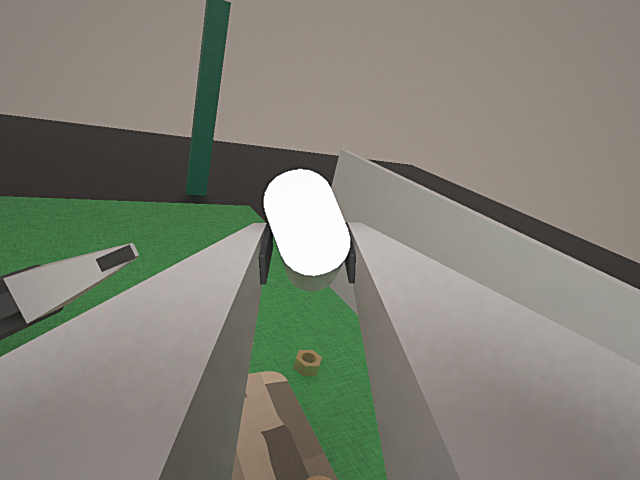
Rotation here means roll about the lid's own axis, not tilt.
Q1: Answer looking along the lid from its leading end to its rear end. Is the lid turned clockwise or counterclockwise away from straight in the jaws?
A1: clockwise
